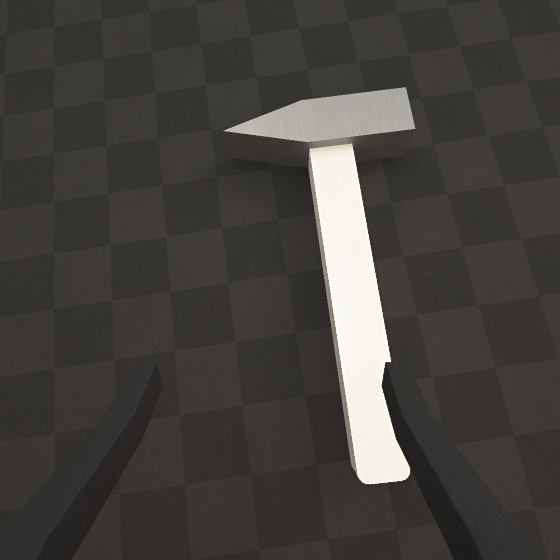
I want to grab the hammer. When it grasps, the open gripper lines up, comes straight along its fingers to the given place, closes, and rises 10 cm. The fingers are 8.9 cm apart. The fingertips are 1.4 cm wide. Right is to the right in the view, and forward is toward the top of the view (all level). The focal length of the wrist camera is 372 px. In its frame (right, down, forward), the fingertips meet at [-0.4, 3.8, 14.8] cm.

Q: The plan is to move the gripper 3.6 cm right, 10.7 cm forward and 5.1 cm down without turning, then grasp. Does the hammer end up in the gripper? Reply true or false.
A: false

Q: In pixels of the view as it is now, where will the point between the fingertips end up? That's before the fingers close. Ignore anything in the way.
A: [337, 187]

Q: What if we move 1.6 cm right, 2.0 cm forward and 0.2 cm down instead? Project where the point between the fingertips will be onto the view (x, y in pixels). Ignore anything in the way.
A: [309, 325]

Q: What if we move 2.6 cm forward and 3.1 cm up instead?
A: [264, 295]

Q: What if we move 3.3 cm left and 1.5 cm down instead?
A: [198, 374]

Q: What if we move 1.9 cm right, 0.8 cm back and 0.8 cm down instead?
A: [318, 395]
